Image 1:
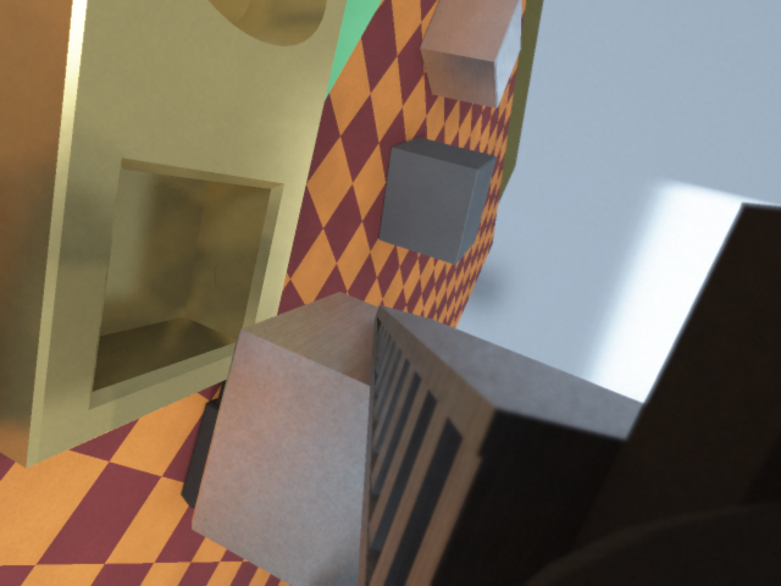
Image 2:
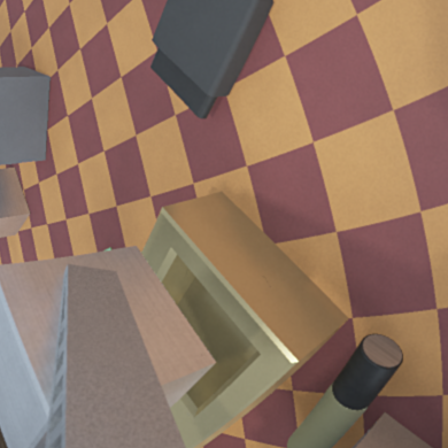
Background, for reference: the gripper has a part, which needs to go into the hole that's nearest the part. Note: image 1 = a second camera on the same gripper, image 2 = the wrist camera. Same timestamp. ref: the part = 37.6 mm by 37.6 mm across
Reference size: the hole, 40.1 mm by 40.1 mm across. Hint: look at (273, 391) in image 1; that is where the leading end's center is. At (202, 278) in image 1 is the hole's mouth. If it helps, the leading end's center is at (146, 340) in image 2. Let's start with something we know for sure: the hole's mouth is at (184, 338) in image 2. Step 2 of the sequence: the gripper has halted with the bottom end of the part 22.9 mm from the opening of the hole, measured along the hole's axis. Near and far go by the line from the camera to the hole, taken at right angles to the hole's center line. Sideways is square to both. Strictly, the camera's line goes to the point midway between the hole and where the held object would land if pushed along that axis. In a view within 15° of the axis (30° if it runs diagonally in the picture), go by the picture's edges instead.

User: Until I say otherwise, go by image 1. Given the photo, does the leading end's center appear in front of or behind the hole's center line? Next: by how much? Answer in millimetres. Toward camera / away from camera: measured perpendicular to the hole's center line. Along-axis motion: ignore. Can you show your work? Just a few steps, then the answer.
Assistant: Image 1: leading end at (273, 391), hole at (202, 278)
Image 2: leading end at (146, 340), hole at (184, 338)
Let g be the gap along the axis, d the offset away from image 1's camera, and s the offset downward in image 1
s ≈ 15.0 mm
In image 1 it looks 20.8 mm out along the axis: 0.78 g + 0.62 d - 0.06 s = 20.8
In image 2 it looks -3.7 mm across the axis (down is positive): -0.99 d + 0.15 s = -3.7
Solving: g = 23.0 mm, d = 6.0 mm
Answer: behind, 6.0 mm
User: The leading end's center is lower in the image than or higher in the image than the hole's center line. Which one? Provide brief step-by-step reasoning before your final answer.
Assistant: Leading end at (273, 391), hole at (202, 278)
Gap along the axis ≈ 22.9 mm
Pushed straight in, it lands at (184, 350)
Its miss has a component of 73.0 px toward the bottom of the picture
Scale that way ≈ 4.87 px/mm
Offset = 73.0 / 4.87 = 15.0 mm
Answer: lower
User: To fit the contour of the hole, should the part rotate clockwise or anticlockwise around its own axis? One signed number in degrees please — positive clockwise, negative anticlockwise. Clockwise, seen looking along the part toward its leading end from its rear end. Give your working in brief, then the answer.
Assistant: Across its leading end, its midline runs from (252, 467) to (296, 308)
Matched to the hole, that would run from (252, 467) to (296, 308)
So it's rolled about 0°
Answer: 0
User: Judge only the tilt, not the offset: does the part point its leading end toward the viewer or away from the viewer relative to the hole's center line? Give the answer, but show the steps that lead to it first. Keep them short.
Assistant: Leading end at (273, 391)
10 mm back along its center line: (317, 411)
If it were straight, that would be at (315, 411)
The difference has a component of 1.5 px away from the viewer
At about 1.83 px/mm, that's 1.5 / 1.83 = 0.8 mm
Its rear end leans asin(0.8 / 10) = 5° that way, so its leading end points toward the viewer
Answer: toward
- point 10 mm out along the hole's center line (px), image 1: (240, 294)
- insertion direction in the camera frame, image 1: [-0.90, -0.32, 0.28]
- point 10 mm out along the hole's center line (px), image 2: (160, 349)
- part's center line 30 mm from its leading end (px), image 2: (41, 368)
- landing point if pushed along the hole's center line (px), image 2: (208, 313)
